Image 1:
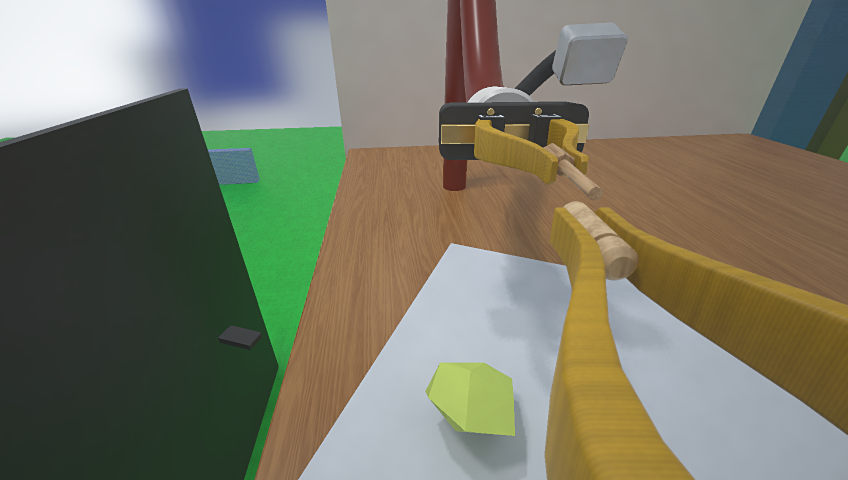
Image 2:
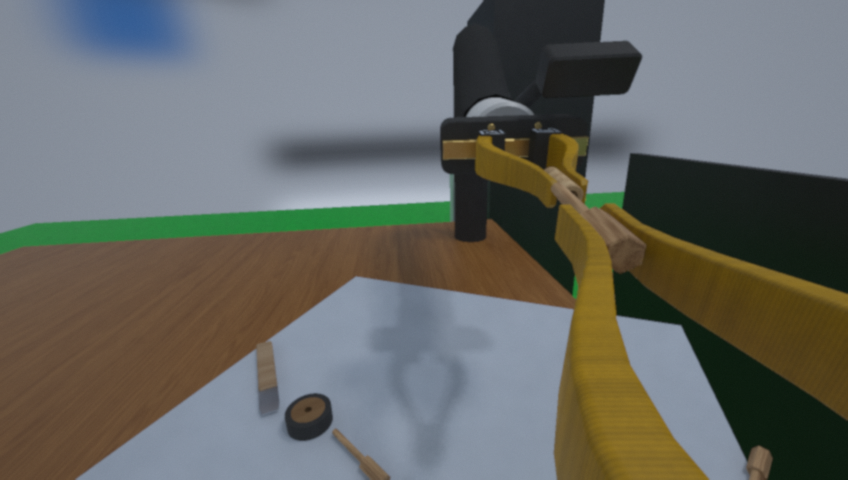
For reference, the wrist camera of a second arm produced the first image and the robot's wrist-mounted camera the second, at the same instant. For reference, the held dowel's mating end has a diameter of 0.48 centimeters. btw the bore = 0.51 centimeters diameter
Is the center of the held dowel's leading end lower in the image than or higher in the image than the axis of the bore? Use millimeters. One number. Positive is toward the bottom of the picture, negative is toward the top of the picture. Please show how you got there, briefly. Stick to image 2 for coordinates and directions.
Leading end at (557, 188), bore at (571, 196)
Gap along the axis ≈ 5.9 mm
Pushed straight in, it lands at (553, 184)
Its miss has a component of 12.0 px toward the top of the picture
Scale that way ≈ 2.31 px/mm
Offset = 12.0 / 2.31 = 5.2 mm
Answer: -5.2
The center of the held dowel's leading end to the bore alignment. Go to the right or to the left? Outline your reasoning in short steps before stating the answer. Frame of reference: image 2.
Leading end at (557, 188), bore at (571, 196)
Gap along the axis ≈ 5.9 mm
Pushed straight in, it lands at (553, 184)
Its miss has a component of 20.7 px to the left
Scale that way ≈ 2.39 px/mm
Offset = 20.7 / 2.39 = 8.7 mm
Answer: right
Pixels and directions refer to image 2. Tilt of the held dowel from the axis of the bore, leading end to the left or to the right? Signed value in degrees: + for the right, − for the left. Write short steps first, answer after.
Leading end at (557, 188)
50 mm back along its center line: (605, 235)
If it were straight, that would be at (609, 238)
The difference has a component of 4.5 px to the left
At about 3.67 px/mm, that's 4.5 / 3.67 = 1.2 mm
Its back end leans asin(1.2 / 50) = 1° that way, so its leading end points to the right
Answer: 1
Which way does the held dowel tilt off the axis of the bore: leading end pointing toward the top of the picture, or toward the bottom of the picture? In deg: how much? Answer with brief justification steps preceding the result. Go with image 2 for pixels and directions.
Leading end at (557, 188)
50 mm back along its center line: (605, 235)
If it were straight, that would be at (609, 238)
The difference has a component of 2.6 px toward the top of the picture
At about 3.37 px/mm, that's 2.6 / 3.37 = 0.8 mm
Its back end leans asin(0.8 / 50) = 1° that way, so its leading end points toward the bottom of the picture
Answer: down, 1°
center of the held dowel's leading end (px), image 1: (595, 193)
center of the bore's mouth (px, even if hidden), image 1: (573, 214)
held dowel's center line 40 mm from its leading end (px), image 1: (563, 164)
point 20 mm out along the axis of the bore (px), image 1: (556, 196)
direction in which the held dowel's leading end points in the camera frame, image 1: [-0.07, 0.44, -0.90]
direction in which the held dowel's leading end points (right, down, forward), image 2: [0.08, -0.40, 0.91]
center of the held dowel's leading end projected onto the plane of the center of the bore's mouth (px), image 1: (602, 199)
